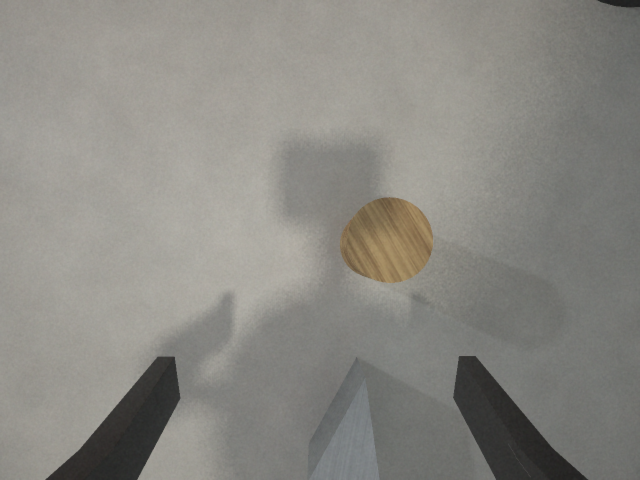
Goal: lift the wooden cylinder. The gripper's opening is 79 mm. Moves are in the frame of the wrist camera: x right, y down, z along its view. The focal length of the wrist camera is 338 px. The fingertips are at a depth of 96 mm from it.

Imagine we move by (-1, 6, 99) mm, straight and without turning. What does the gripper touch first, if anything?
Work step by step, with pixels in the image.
Path of the gripper's tip: (317, 377) to (317, 318)
Height above the table: 79 mm to -21 mm
After 77 mm, a finger hits the table at (402, 337).
Answer: The table

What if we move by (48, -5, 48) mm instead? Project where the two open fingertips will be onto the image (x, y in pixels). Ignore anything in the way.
(337, 320) and (522, 320)

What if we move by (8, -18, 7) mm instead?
(214, 310) and (473, 310)

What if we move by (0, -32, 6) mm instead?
(186, 263) and (447, 263)
